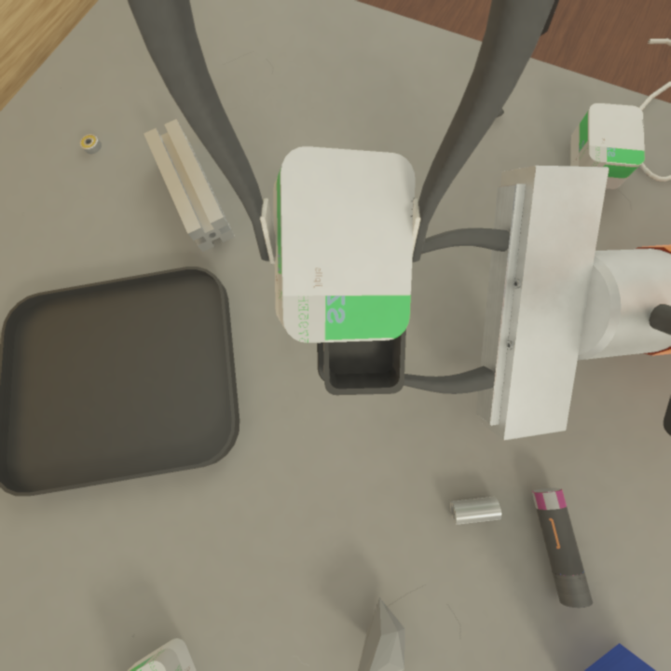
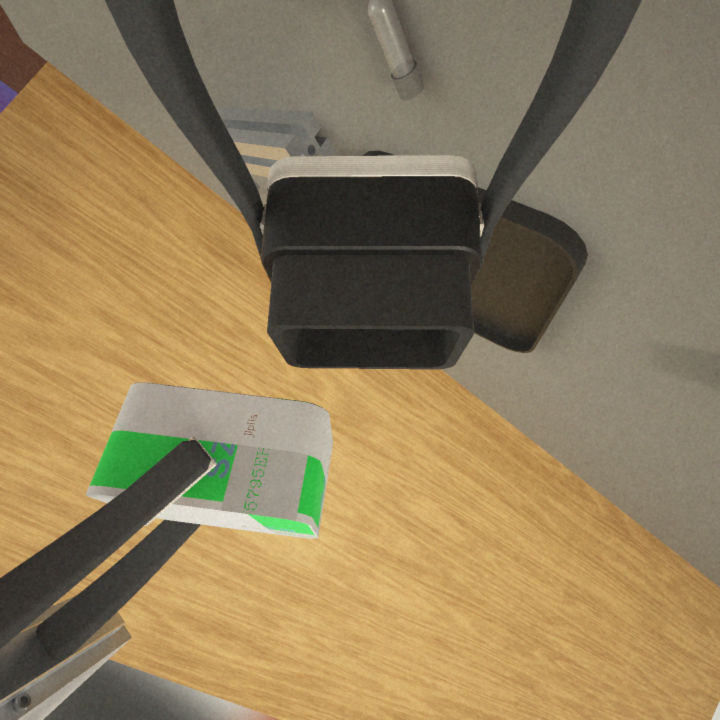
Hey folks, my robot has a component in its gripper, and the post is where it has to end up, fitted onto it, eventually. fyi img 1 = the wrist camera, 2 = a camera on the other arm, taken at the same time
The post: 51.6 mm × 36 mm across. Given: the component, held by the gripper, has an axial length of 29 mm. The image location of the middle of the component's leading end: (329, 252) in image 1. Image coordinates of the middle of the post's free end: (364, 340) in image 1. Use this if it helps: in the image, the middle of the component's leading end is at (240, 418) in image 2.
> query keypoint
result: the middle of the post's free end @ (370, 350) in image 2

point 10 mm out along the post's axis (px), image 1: (367, 347)
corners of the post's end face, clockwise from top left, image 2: (262, 325), (478, 326), (452, 369), (289, 368)
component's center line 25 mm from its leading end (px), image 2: (218, 503)
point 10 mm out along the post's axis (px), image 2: (369, 385)
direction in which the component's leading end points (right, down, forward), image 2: [0.12, -0.87, 0.47]
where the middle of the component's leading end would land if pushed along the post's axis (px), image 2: (246, 365)
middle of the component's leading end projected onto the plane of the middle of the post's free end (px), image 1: (328, 249)
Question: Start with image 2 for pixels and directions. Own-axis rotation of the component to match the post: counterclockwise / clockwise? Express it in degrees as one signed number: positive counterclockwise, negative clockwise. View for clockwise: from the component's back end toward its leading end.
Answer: 2
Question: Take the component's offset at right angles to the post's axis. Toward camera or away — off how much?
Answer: 21.8 mm away from the camera.
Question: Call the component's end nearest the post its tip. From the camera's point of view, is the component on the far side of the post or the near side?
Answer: The far side
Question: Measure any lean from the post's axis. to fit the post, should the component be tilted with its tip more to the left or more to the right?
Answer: left
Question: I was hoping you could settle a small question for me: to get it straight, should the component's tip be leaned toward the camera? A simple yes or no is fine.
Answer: Yes
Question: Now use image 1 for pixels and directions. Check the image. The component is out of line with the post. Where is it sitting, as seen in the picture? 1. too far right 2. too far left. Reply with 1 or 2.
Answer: 2
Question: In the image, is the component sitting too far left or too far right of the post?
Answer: Left
